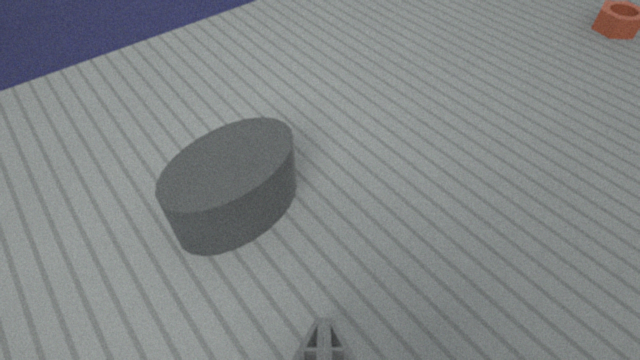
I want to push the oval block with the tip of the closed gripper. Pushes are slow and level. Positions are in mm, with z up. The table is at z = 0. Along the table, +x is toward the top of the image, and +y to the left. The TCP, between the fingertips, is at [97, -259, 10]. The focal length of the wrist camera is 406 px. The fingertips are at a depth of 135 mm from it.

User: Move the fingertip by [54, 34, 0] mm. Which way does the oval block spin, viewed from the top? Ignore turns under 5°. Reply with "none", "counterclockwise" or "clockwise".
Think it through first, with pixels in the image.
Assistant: The push goes from [323, 328] to [242, 199].
In the image, it goes mostly up.
The center of mass is at [234, 184]. Projected to the push's height, it's at [236, 191].
The push's line passes through the center of mass.
Pushing up, through the center of mass, slides it with almost no turn.
Answer: none

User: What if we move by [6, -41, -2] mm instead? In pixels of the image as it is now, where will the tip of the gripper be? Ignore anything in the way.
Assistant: [444, 311]

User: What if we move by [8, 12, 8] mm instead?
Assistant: [288, 295]

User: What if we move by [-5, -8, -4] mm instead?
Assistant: [347, 348]

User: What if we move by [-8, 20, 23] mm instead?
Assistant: [250, 325]

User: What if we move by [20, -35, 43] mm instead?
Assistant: [446, 201]
